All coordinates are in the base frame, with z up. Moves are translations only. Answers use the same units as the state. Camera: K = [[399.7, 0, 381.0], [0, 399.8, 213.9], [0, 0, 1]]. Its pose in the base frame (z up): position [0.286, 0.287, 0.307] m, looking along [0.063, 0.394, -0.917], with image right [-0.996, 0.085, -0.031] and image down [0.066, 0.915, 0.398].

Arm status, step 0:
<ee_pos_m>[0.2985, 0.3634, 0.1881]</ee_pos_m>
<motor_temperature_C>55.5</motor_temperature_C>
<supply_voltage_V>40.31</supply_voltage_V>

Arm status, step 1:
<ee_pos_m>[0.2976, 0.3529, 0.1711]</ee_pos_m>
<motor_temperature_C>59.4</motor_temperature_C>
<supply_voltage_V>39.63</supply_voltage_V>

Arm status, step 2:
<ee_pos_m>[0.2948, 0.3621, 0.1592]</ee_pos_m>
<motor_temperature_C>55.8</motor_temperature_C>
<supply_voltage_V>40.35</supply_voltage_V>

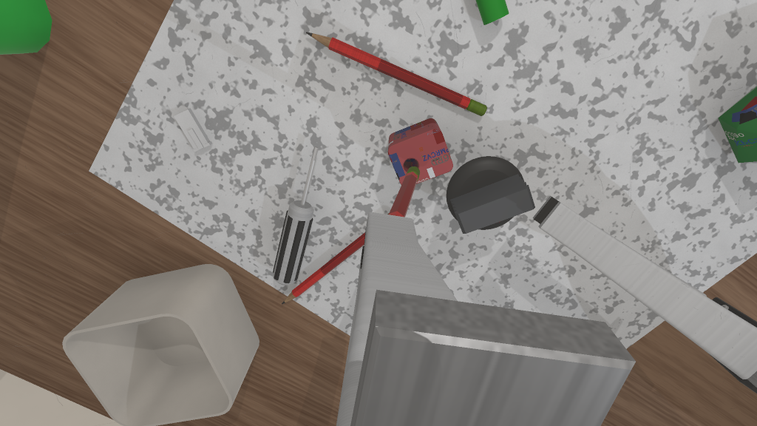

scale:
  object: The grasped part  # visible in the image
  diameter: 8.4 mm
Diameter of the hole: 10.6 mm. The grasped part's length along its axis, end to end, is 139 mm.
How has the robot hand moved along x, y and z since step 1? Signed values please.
[-0.0028, 0.0092, -0.0119]
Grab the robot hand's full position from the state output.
[0.2948, 0.3621, 0.1592]
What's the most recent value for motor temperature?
55.8 C
